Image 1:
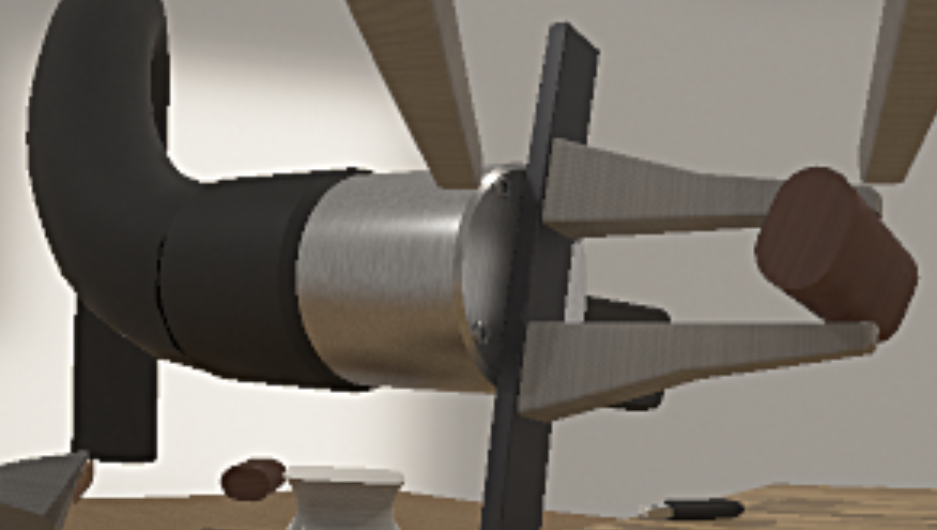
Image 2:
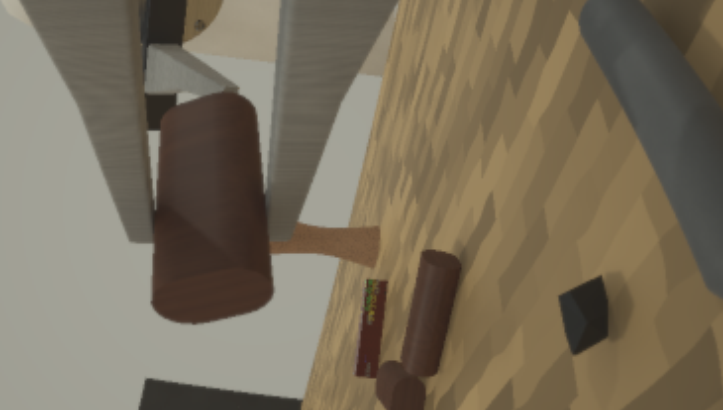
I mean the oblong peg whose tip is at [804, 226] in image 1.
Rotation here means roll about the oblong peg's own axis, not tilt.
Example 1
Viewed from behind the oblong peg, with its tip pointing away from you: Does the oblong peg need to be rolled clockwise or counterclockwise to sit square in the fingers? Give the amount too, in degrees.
21° clockwise
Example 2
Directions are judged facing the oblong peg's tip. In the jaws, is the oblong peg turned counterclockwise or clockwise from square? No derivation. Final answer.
clockwise
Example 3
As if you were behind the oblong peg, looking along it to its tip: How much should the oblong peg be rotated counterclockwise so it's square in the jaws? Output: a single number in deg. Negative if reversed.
-21
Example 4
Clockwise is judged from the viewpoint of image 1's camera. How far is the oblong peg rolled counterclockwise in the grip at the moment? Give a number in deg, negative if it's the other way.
-21
